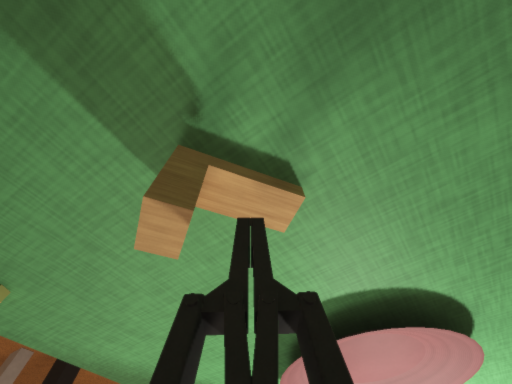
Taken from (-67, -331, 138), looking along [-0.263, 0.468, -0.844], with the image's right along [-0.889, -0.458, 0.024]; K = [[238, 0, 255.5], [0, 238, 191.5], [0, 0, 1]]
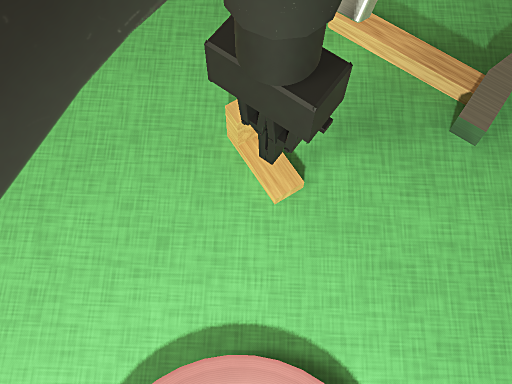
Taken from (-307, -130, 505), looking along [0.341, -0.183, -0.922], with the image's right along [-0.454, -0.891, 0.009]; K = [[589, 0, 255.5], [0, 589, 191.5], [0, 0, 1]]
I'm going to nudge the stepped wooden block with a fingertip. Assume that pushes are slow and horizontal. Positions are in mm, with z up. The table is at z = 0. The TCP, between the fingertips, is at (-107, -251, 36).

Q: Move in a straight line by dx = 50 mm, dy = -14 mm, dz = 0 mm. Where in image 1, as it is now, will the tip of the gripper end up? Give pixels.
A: (169, 172)

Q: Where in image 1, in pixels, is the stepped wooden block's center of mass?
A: (210, 196)

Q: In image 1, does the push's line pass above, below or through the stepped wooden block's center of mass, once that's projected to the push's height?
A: Above it

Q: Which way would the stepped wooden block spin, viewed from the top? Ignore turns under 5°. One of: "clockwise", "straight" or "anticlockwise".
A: anticlockwise

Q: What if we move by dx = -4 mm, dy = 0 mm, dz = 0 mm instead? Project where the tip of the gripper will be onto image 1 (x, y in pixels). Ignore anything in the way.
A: (256, 230)

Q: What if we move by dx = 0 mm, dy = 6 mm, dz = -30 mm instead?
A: (246, 205)

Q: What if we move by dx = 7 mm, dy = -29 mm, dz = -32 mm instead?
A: (261, 156)

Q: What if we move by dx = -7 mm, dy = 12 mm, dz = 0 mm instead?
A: (252, 246)
